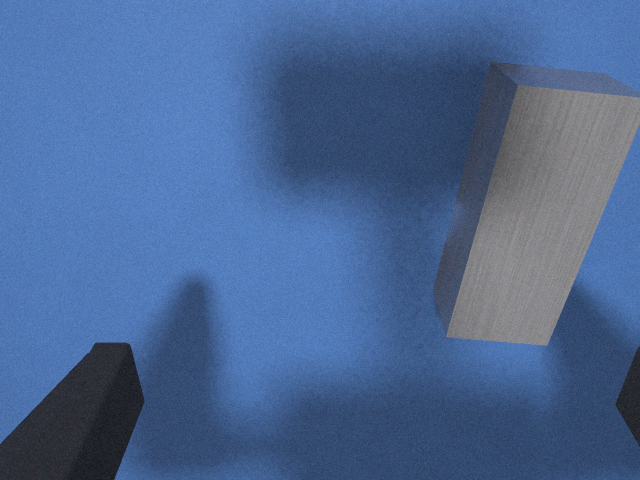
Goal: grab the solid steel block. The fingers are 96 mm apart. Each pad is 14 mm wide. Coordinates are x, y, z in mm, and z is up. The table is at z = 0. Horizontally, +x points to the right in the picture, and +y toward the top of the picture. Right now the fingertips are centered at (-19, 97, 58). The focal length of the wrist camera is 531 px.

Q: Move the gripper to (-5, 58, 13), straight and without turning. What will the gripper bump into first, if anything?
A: Nothing
